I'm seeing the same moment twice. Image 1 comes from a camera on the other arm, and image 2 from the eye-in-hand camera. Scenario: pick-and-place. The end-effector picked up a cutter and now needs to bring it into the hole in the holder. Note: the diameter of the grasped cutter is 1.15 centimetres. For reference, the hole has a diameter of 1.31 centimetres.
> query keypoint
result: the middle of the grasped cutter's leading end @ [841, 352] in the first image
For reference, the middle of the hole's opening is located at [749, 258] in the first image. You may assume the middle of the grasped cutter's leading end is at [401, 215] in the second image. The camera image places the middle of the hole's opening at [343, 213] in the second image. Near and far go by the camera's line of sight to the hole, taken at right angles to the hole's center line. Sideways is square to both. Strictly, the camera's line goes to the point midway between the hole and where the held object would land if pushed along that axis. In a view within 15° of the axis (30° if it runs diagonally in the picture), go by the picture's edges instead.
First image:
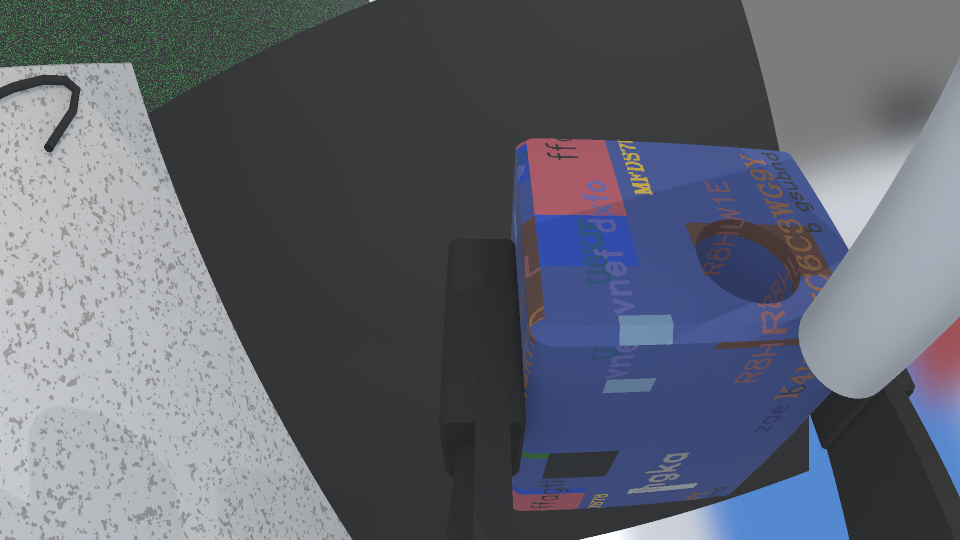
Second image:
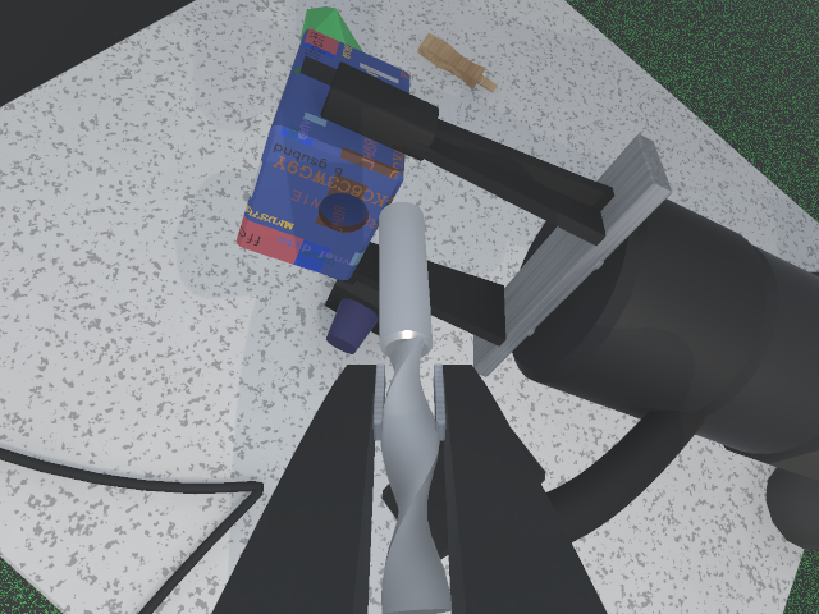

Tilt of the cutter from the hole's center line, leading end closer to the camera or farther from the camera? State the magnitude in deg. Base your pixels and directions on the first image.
5° farther
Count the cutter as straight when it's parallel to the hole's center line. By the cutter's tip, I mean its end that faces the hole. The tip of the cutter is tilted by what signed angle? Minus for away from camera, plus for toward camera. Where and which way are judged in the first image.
-5°
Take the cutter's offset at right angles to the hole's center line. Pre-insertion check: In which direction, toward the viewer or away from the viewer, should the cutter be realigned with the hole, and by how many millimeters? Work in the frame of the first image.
Away from the viewer, 4.8 mm
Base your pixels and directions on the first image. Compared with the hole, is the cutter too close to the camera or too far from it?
Too close
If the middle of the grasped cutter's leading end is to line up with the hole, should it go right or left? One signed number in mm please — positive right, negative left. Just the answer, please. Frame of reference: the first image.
-14.2
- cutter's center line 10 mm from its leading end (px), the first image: [891, 295]
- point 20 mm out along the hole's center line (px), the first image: [814, 105]
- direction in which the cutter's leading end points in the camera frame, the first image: [0.04, 0.60, 0.80]
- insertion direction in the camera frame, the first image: [0.00, 0.68, 0.74]
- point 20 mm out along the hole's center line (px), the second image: [334, 268]
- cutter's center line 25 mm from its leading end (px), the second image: [404, 291]
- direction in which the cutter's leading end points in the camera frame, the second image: [-0.04, -0.80, 0.60]
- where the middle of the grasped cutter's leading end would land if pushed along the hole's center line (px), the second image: [401, 213]
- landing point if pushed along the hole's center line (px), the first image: [838, 355]
